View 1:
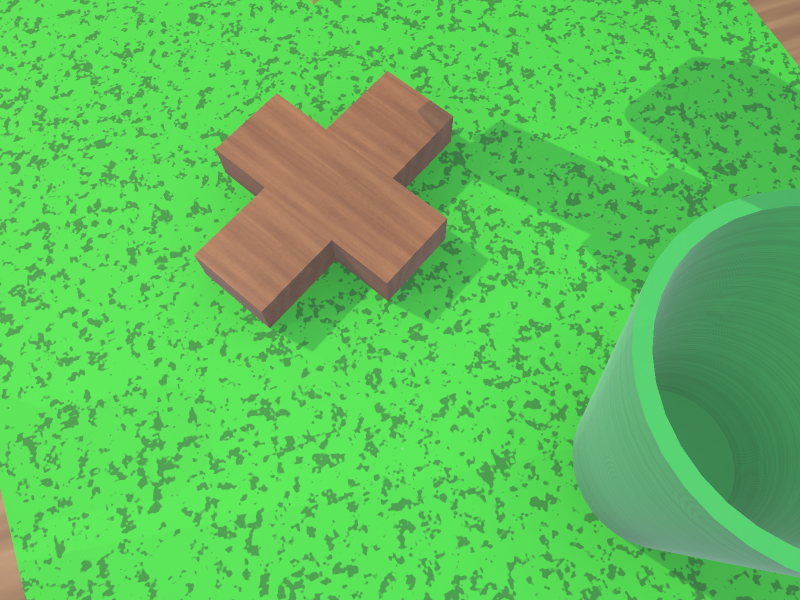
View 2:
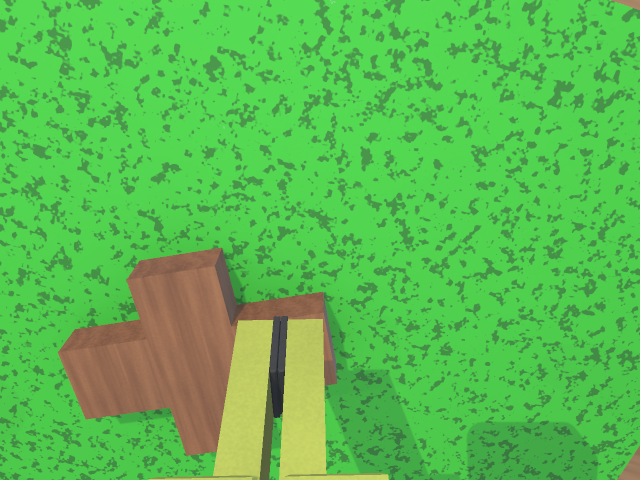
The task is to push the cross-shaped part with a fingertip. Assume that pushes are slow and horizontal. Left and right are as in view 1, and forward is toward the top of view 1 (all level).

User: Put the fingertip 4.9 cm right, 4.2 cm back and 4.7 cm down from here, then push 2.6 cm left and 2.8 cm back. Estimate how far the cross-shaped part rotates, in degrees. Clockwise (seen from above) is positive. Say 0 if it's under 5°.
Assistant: 28
